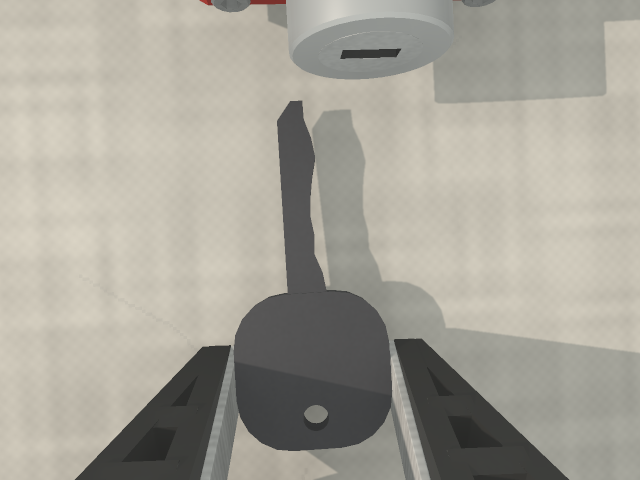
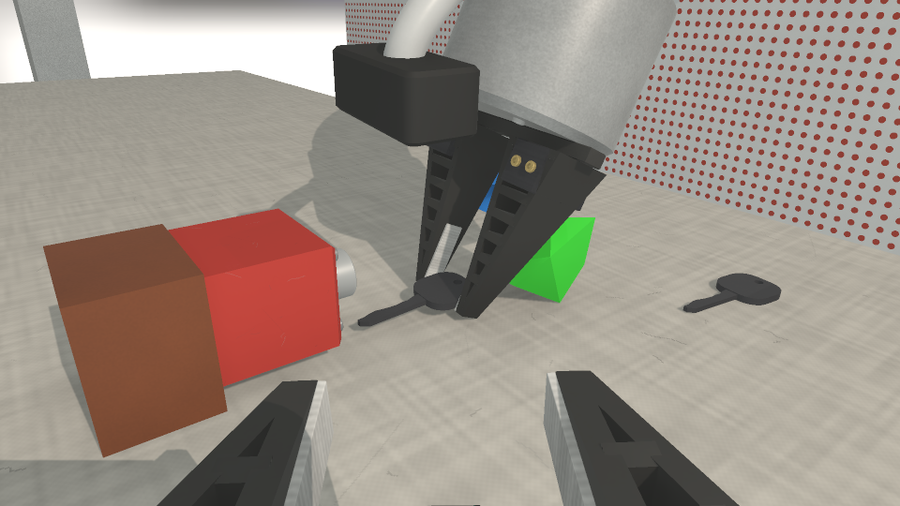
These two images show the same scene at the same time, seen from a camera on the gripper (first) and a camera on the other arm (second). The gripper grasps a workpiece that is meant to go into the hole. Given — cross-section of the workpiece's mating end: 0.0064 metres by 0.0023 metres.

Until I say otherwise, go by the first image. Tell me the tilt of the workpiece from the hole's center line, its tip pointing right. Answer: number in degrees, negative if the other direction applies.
-1
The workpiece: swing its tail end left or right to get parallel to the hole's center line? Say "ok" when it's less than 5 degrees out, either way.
ok
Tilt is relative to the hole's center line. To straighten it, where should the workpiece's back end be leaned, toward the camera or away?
It should be leaned away from the camera.
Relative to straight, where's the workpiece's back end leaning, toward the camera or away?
It's leaning toward the camera.
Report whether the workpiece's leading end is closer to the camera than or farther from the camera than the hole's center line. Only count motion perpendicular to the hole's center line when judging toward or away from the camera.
Farther
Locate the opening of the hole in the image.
[370, 53]
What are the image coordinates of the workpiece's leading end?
[296, 103]
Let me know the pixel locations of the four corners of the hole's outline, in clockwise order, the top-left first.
[342, 49], [401, 48], [396, 57], [339, 58]
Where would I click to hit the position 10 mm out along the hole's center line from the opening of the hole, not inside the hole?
[374, 137]
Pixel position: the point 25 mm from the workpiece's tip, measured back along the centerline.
[306, 258]
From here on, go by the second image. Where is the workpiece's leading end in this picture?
[358, 323]
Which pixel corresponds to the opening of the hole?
[345, 271]
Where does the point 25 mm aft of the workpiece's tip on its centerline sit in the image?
[411, 303]
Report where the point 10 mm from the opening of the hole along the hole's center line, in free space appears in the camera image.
[367, 265]
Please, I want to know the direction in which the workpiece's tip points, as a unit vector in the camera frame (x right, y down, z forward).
[-0.80, 0.27, -0.54]
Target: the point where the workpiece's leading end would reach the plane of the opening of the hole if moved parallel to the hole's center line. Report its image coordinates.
[358, 323]
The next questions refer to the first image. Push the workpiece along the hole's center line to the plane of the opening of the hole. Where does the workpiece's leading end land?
[296, 101]
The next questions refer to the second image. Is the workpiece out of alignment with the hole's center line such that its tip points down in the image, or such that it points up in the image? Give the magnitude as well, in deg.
2 degrees down
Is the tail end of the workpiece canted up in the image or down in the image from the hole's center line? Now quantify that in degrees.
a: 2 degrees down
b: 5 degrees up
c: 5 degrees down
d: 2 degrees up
d
